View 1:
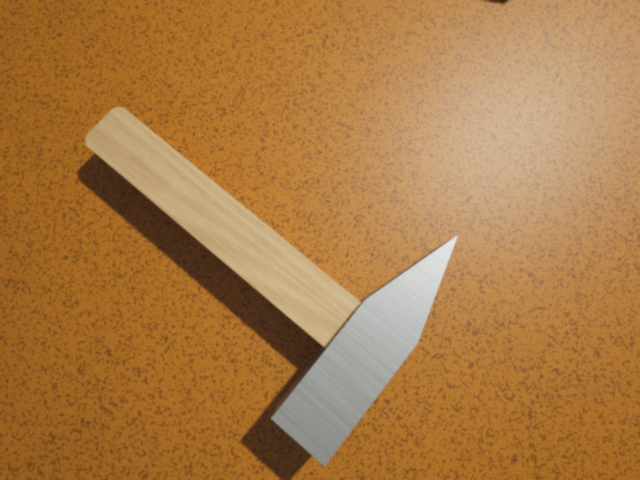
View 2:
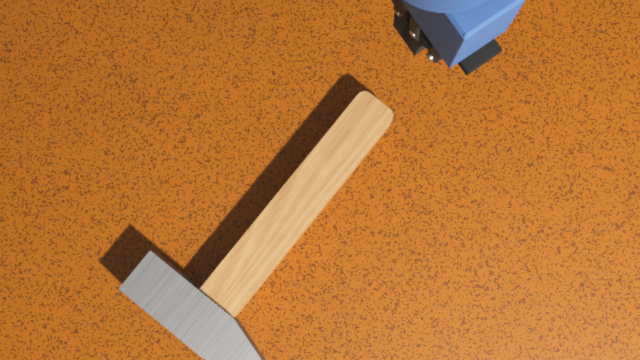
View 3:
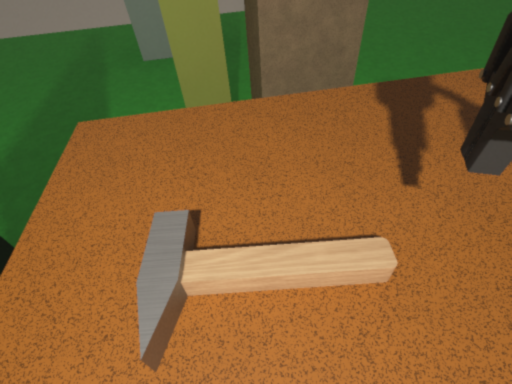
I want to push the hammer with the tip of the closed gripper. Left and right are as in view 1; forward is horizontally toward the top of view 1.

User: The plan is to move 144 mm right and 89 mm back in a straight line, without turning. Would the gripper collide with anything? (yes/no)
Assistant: no
